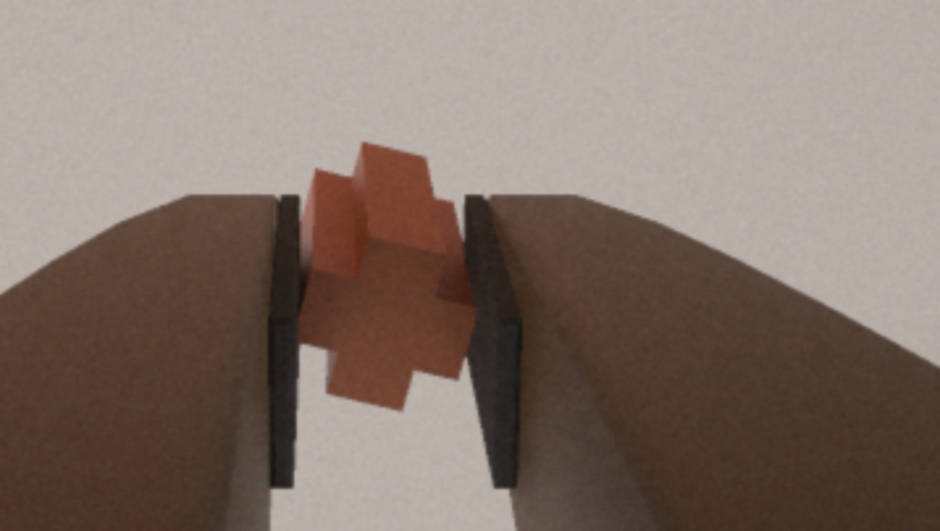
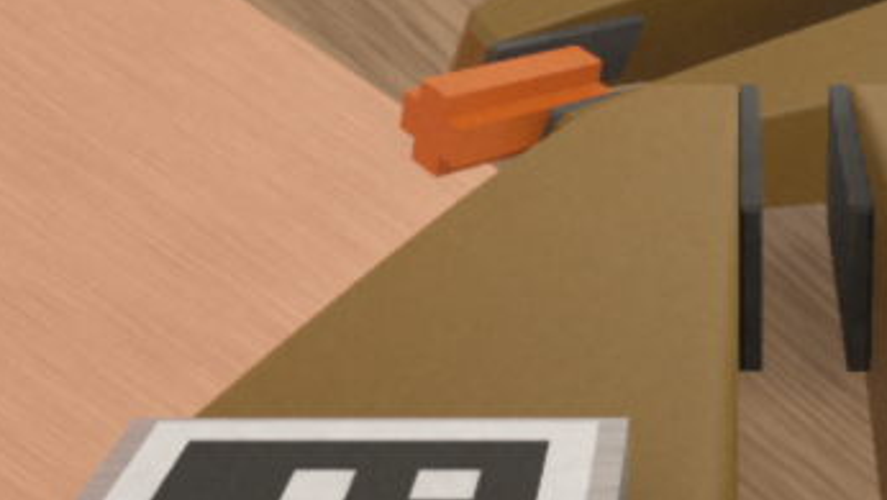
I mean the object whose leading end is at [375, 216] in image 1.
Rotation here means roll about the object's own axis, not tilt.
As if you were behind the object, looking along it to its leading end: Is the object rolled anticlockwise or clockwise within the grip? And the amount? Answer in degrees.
14.1° clockwise
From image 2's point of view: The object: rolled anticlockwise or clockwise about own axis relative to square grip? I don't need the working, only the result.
Anticlockwise
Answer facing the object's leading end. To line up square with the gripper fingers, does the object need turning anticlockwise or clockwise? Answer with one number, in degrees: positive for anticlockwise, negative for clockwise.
-14.1
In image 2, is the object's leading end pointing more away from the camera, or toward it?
Toward
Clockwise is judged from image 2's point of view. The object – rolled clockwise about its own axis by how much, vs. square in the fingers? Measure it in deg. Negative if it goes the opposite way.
-14.1
